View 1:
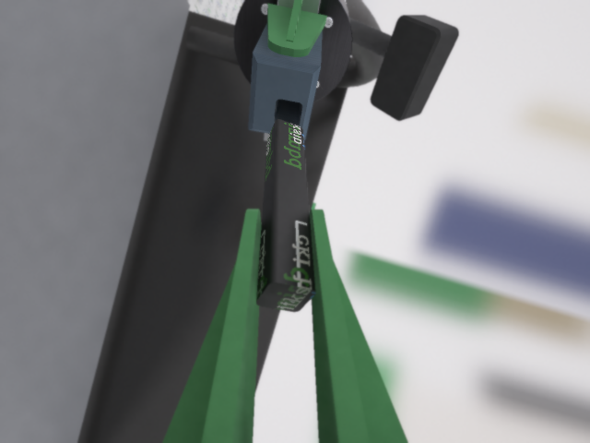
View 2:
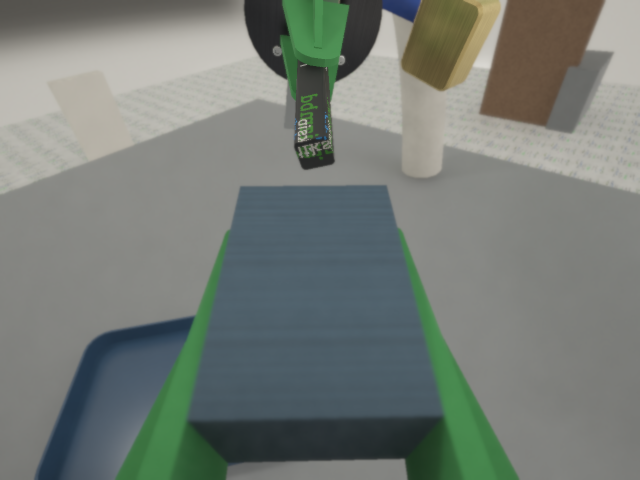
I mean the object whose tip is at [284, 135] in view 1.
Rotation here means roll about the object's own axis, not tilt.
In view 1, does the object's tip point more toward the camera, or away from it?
away
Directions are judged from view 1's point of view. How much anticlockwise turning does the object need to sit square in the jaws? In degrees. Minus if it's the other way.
+22
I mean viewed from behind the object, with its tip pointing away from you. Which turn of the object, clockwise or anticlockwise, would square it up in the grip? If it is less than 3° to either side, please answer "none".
anticlockwise
